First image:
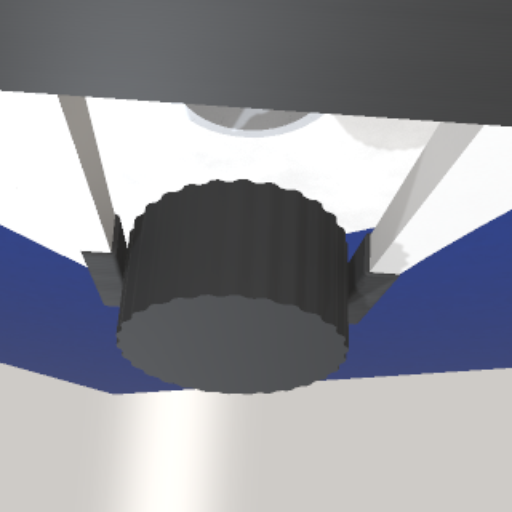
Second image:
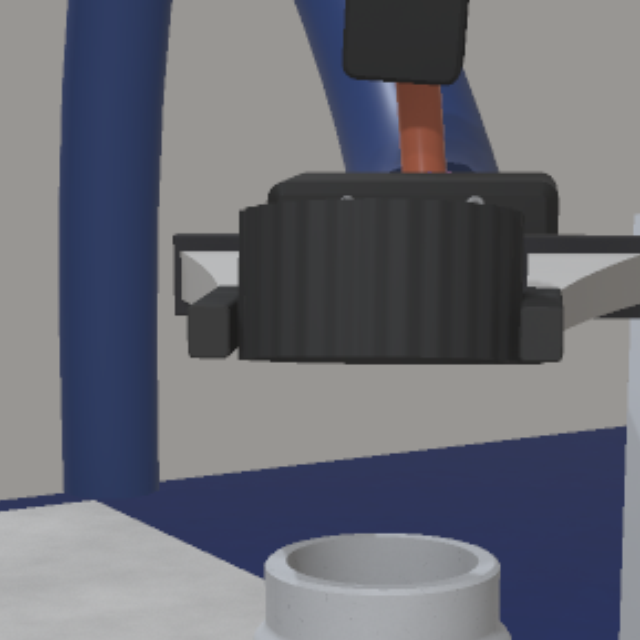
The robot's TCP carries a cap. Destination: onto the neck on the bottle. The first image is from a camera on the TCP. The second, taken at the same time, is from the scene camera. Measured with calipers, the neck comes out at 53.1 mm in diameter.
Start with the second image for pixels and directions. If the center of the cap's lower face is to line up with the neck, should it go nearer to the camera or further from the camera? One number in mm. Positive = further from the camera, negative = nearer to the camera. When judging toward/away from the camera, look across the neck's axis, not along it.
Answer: 9.4
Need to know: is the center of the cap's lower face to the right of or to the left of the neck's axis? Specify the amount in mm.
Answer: Left, 0.9 mm
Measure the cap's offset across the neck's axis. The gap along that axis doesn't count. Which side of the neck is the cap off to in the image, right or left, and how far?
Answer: Left, 0.9 mm
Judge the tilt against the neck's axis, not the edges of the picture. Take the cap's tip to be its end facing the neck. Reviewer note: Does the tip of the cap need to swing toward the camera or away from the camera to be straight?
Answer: The tip needs to swing 10° away from the camera.
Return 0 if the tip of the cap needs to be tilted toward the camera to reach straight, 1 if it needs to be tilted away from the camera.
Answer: 1
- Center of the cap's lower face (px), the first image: (236, 252)
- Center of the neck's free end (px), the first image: (250, 82)
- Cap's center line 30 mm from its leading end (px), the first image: (230, 349)
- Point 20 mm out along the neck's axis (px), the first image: (246, 148)
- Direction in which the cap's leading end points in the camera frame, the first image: [0.08, -0.94, 0.33]
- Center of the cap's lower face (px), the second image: (378, 360)
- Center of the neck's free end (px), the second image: (382, 559)
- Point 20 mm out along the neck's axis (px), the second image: (382, 472)
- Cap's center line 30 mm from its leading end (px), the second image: (381, 219)
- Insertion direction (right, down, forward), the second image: [0.01, 0.97, 0.24]
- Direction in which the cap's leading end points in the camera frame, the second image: [-0.01, 1.00, 0.06]
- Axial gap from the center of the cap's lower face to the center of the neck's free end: 46.4 mm
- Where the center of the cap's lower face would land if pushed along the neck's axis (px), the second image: (378, 570)
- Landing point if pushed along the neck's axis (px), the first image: (247, 104)
